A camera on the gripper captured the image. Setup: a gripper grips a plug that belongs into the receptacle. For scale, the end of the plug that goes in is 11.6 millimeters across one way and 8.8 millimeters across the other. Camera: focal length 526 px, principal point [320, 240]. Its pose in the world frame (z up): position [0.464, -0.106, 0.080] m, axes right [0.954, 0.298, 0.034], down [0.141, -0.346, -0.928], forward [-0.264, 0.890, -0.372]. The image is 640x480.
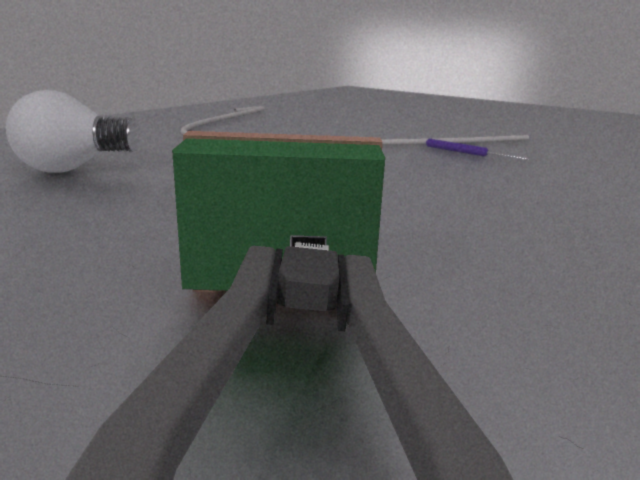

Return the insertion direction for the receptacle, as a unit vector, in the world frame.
[-0.30, 0.95, 0.00]

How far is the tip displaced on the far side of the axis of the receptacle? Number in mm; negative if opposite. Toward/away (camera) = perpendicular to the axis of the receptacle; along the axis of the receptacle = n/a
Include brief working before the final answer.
Tip at [311, 252], receptacle at [308, 246]
Gap along the axis ≈ 6.7 mm
Pushed straight in, it lands at [311, 245]
Its miss has a component of 1.1 px toward the camera
Scale that way ≈ 2.5 px/mm
Offset = 1.1 / 2.5 = 0.4 mm
So: -0.4

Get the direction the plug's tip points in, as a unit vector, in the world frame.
[-0.28, 0.95, -0.14]

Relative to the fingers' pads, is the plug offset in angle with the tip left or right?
right

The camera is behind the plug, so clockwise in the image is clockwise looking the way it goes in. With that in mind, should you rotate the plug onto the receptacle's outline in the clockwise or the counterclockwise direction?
Rotate it in the counterclockwise direction.

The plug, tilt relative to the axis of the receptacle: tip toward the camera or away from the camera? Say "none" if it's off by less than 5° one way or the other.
away

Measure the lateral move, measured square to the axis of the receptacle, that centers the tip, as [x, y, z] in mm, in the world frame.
[-1.1, -0.4, -0.4]

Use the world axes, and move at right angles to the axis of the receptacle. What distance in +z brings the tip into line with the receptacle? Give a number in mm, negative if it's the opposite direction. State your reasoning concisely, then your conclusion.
Move right ≈ -1.2 mm, along [0.95, 0.30, -0.02]
Move away from the camera ≈ 0.4 mm, along [-0.02, 0.00, -1.00]
z: -1.2 × -0.02 + 0.4 × -1.0 = -0.4 mm
So: -0.4

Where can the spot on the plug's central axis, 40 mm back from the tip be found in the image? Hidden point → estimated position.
[307, 289]

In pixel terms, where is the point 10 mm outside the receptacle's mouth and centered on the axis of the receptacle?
[307, 257]

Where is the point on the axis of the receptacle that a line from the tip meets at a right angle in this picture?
[307, 253]

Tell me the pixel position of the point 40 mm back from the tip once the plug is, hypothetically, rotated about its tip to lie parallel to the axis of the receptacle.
[309, 307]
